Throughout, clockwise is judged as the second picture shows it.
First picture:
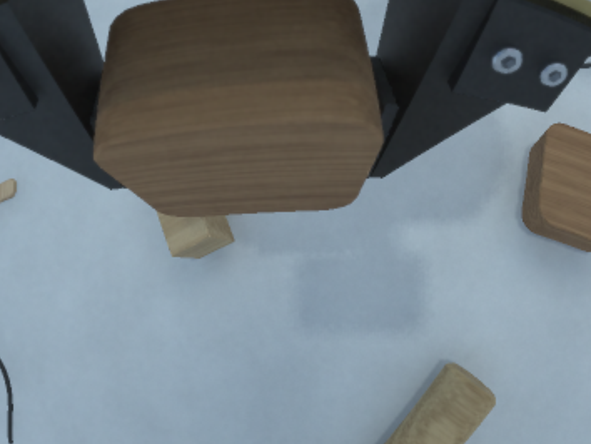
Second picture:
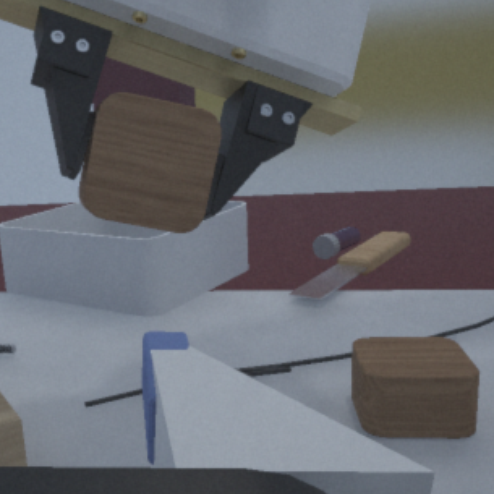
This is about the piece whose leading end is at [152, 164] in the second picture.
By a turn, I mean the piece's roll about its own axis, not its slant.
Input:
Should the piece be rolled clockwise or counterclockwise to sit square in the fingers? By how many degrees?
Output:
6° clockwise
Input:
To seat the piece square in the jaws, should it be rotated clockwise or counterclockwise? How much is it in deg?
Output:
6° clockwise
